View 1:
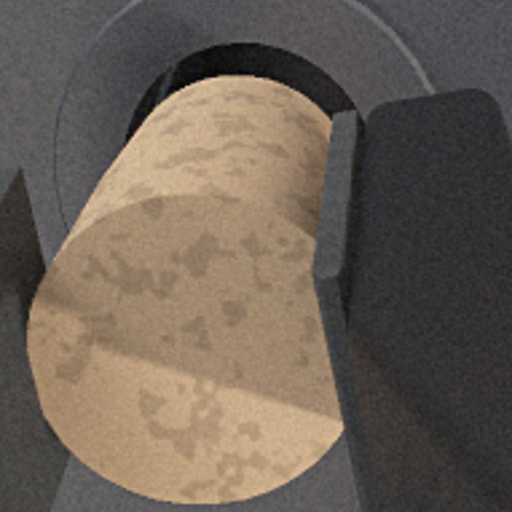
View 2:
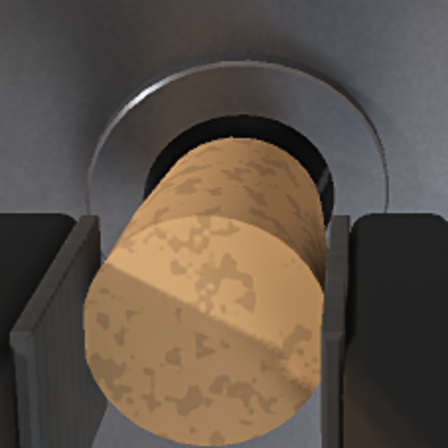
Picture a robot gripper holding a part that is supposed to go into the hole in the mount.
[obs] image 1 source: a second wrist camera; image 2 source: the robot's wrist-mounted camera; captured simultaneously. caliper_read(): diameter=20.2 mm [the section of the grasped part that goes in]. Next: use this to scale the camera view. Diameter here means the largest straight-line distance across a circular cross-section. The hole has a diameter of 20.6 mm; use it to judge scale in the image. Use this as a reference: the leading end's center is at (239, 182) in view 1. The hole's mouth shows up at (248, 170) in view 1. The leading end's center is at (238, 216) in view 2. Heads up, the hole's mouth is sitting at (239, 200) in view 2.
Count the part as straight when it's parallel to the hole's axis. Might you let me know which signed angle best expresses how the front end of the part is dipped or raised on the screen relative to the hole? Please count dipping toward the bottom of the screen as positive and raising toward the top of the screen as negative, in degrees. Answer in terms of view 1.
-6°
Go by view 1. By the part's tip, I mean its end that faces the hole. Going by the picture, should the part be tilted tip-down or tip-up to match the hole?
tip-down
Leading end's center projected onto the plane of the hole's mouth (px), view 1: (248, 169)
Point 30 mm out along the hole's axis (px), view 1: (127, 347)
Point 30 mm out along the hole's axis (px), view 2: (234, 400)
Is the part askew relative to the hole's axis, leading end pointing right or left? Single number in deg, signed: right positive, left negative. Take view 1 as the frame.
-7
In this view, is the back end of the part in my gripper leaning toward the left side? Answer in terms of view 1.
No
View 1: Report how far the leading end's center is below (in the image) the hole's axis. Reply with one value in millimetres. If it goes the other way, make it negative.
-0.1
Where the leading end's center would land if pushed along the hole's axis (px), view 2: (239, 200)
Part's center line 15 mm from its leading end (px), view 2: (218, 288)
